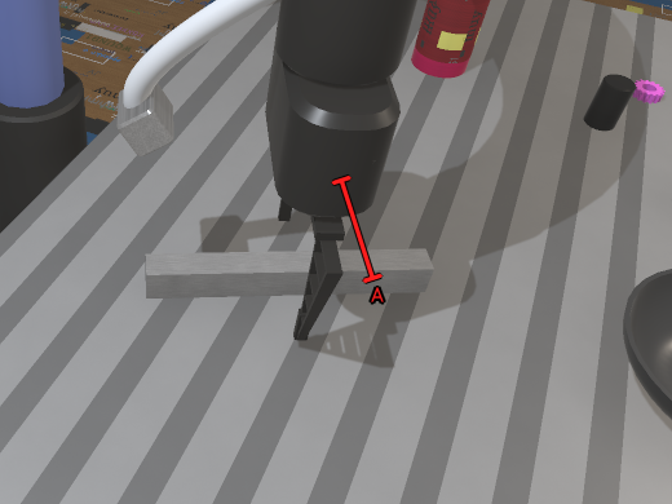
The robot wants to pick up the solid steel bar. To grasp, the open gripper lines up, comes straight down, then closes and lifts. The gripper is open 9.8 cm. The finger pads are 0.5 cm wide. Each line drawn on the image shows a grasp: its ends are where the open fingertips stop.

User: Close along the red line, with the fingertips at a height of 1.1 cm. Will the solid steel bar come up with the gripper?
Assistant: No.
